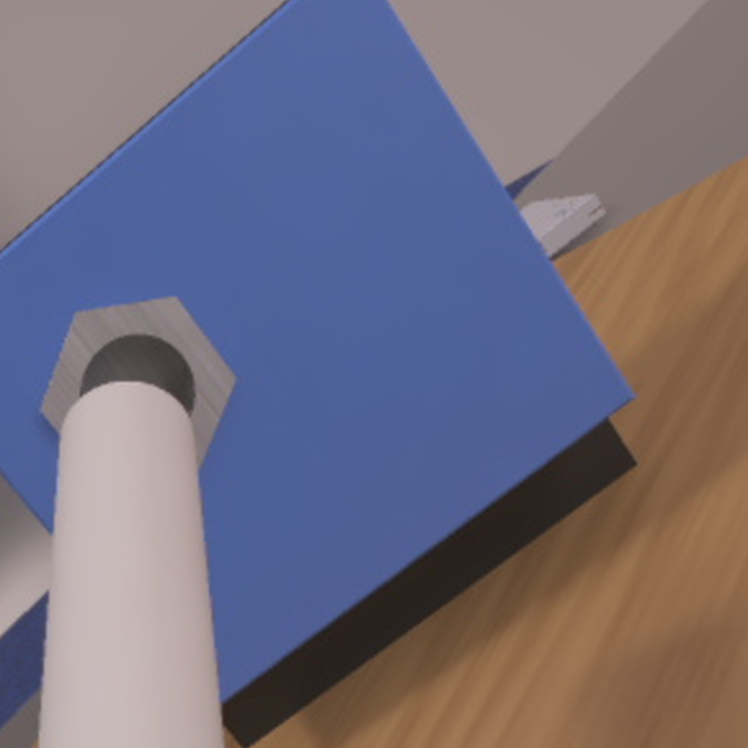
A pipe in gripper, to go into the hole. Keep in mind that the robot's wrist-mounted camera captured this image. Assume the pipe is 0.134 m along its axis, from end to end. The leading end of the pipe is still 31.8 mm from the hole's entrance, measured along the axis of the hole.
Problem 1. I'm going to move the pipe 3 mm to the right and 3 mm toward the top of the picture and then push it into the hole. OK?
Not yet. Tilt the pipe's rear end 22 deg toward the top of the picture, pivoting on its tip. Then make that move, and guide it straight in.
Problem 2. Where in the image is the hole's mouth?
(137, 394)
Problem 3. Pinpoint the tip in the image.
(127, 443)
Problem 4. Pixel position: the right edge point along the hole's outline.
(195, 394)
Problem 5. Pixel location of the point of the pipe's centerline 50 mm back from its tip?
(130, 689)
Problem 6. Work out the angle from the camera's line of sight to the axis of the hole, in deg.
6 deg
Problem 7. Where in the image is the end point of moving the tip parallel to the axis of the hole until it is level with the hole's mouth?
(119, 415)
